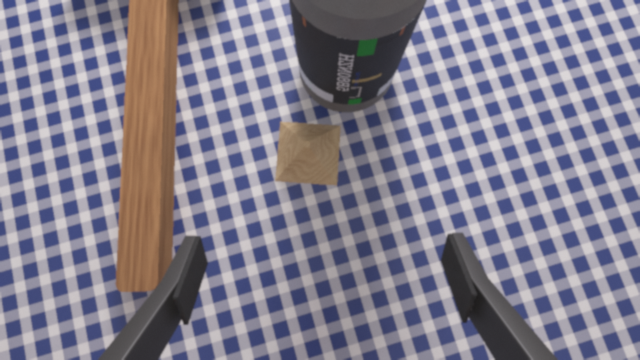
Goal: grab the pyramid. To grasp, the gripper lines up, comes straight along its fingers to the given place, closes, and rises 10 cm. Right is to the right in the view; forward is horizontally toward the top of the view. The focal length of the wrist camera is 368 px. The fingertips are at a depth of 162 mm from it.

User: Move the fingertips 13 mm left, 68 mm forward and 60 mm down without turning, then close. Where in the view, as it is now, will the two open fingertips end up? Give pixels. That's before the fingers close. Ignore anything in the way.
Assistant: [220, 137] and [386, 135]

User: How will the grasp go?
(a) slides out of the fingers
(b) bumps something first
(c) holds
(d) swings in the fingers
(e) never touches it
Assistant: a
